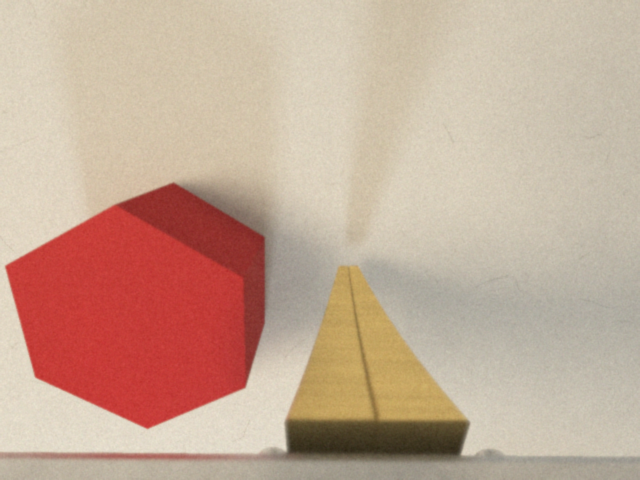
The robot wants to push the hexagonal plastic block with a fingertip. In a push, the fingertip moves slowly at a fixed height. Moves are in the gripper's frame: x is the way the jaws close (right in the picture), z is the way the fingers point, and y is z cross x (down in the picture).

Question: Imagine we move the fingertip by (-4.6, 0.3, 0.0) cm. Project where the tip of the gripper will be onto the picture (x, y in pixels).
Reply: (227, 287)

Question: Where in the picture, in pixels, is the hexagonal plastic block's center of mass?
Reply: (161, 300)

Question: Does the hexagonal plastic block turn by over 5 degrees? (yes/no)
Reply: no

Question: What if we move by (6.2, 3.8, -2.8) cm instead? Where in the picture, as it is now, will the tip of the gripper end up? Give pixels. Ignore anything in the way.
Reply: (525, 415)

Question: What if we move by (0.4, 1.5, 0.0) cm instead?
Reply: (355, 312)

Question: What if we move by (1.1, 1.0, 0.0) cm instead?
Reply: (374, 302)

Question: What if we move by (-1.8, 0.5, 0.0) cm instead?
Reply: (300, 291)
